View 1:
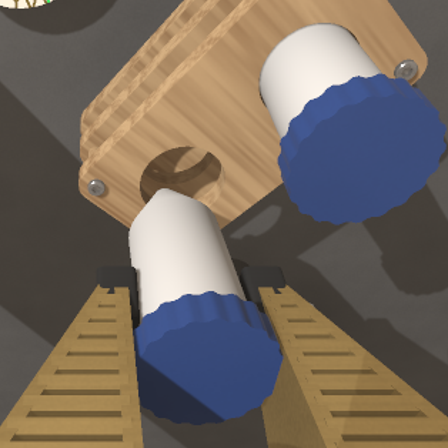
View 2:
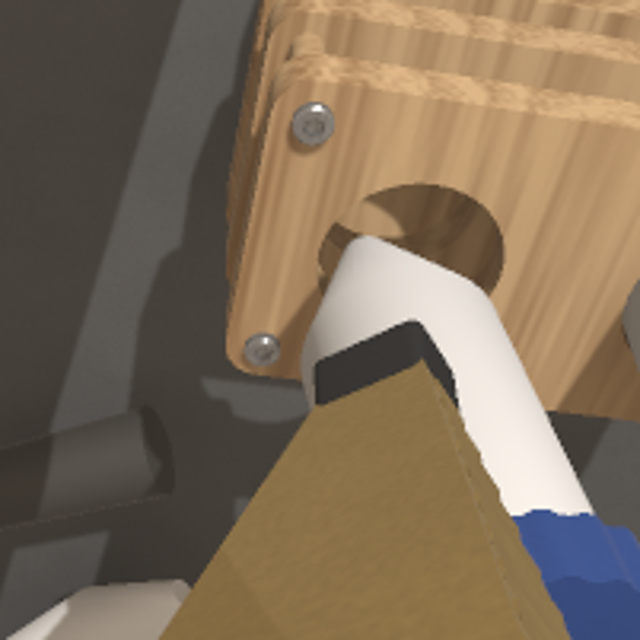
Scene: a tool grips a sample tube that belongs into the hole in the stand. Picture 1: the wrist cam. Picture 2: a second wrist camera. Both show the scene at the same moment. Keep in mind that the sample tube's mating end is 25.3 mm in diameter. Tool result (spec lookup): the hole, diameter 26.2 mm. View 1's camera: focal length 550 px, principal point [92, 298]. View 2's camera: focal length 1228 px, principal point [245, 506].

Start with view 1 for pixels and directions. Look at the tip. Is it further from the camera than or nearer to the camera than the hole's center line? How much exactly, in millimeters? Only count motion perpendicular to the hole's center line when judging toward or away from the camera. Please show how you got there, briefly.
View 1: tip at [164, 197], hole at [182, 184]
View 2: tip at [364, 256], hole at [410, 265]
Let g be the gap along the axis, d the offset away from view 1's camera, and s the offset to the right in view 1
s ≈ -6.1 mm
In view 1 it looks 2.8 mm out along the axis: 0.59 g + 0.81 d + 0.02 s = 2.8
In view 2 it looks -5.9 mm across the axis (right is positive): -0.85 d + 0.53 s = -5.9
Solving: g = 0.6 mm, d = 3.1 mm
Answer: Further, 3.1 mm
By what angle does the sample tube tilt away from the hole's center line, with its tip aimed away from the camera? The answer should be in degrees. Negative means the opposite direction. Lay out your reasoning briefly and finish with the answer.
If it were straight, the sample tube would be seen about 37° from end-on
It's seen about 30° from end-on
Its rear end leans 37 - 30 = 7° nearer to the camera, so its tip points further from the camera
Answer: 7
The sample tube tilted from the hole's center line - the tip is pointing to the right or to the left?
Left
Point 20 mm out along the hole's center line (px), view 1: [189, 225]
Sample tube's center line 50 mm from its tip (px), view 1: [188, 297]
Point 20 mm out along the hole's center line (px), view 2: [425, 358]
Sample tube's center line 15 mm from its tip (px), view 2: [387, 318]
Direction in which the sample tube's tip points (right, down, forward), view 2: [-0.13, -0.68, 0.72]
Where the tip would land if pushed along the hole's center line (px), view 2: [364, 253]
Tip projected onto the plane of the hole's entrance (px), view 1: [164, 196]
